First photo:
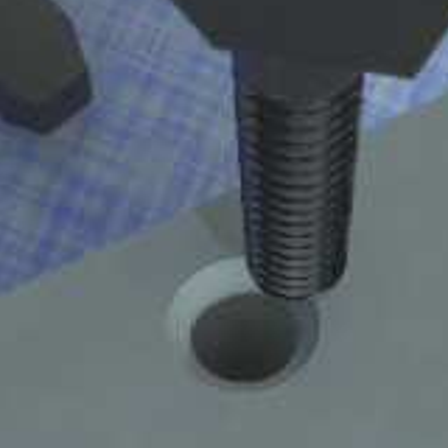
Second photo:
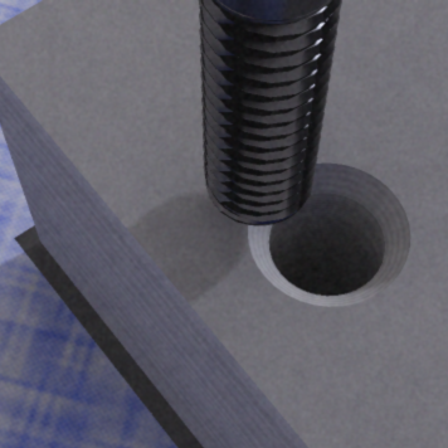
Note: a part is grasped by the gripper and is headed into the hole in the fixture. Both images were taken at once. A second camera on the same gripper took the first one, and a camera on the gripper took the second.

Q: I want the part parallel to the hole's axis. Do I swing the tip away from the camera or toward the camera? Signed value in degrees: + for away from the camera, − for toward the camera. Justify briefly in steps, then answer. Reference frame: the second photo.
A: Tip at (258, 180)
20 mm back along its center line: (268, 29)
If it were straight, that would be at (268, 29)
The difference has a component of 0.1 px toward the camera
At about 11.28 px/mm, that's 0.1 / 11.28 = 0.0 mm
Its back end leans asin(0.0 / 20) = 0° that way
Answer: 0
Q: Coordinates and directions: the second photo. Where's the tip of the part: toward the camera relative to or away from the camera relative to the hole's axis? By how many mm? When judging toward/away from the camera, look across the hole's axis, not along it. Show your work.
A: The second photo: tip at (258, 180), hole at (329, 232)
The first photo: tip at (296, 261), hole at (243, 323)
Let g be the gap along the axis, d the offset away from the second photo's camera, and s the offset to the right in the second photo
s ≈ -7.0 mm
In the second photo it looks 3.3 mm out along the axis: 0.5 g + 0.86 d + 0.07 s = 3.3
In the first photo it looks 5.5 mm out along the axis: 0.51 g - 0.31 d - 0.8 s = 5.5
Solving: g = 1.8 mm, d = 3.3 mm
Answer: Away, 3.3 mm
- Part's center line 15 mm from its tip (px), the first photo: (297, 156)
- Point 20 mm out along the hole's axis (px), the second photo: (357, 95)
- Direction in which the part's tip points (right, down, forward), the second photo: [-0.02, 0.36, 0.93]
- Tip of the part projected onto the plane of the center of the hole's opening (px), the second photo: (257, 192)
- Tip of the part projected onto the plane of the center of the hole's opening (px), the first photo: (296, 272)
